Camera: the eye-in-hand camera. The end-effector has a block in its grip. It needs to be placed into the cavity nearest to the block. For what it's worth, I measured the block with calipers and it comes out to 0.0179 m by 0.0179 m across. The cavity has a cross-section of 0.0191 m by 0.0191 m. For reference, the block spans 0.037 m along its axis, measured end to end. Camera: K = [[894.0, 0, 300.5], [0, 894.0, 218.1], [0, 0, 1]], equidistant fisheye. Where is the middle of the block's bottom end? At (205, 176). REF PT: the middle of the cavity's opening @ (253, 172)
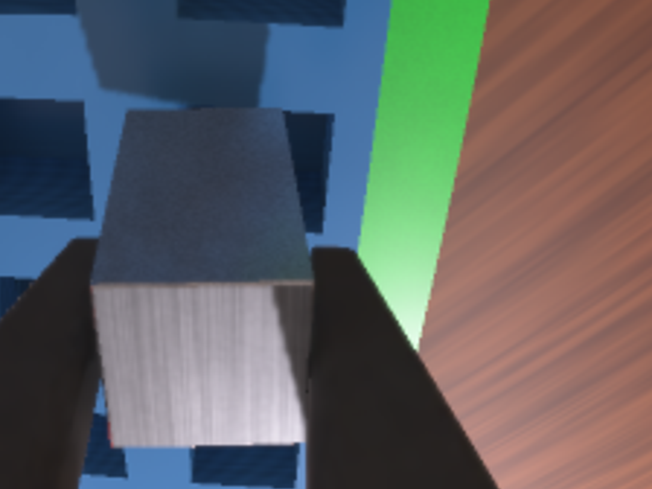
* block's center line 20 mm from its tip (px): (205, 267)
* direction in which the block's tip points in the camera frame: [-0.09, -0.49, 0.87]
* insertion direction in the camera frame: [0.01, -0.63, 0.77]
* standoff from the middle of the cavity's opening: 6.0 mm
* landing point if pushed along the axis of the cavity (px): (210, 147)
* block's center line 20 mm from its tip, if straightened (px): (187, 293)
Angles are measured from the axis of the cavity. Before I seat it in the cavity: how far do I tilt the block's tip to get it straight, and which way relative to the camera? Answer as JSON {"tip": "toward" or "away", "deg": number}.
{"tip": "toward", "deg": 10}
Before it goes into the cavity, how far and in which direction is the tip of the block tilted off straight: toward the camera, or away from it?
10° away from the camera
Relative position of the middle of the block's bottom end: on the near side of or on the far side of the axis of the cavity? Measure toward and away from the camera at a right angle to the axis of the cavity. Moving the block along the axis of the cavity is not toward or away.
near side
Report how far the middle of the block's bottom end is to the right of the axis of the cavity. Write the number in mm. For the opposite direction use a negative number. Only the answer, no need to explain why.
-5.8
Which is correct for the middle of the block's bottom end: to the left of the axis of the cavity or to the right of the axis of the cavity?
left
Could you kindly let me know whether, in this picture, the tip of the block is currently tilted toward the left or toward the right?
The tip is tilted toward the left.
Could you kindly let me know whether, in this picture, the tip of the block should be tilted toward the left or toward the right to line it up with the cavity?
The tip should be tilted toward the right.
